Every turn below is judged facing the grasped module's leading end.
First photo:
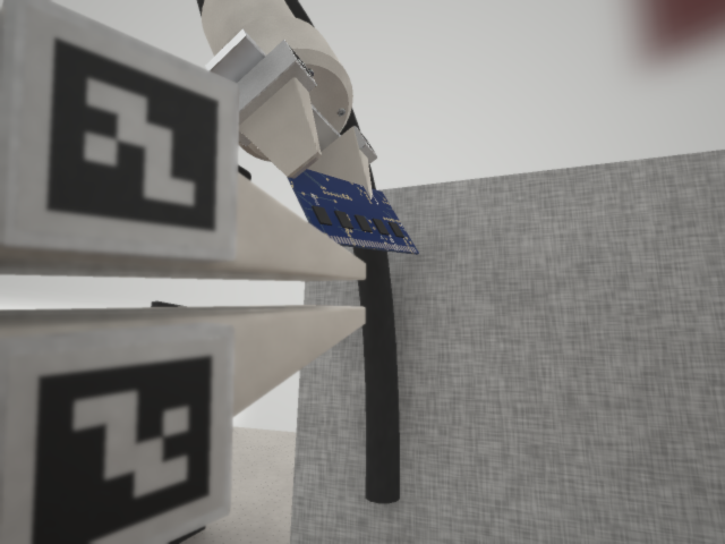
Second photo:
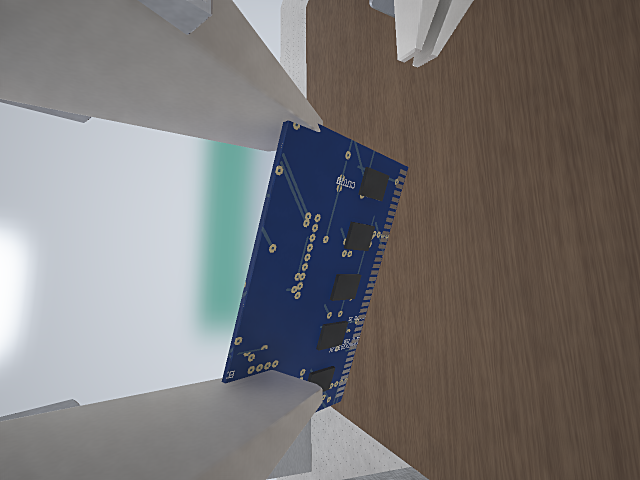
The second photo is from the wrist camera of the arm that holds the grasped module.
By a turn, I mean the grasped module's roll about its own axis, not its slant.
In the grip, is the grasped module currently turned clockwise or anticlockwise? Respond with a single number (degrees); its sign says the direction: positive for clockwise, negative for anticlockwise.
-18
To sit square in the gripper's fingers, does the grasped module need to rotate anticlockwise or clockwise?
clockwise
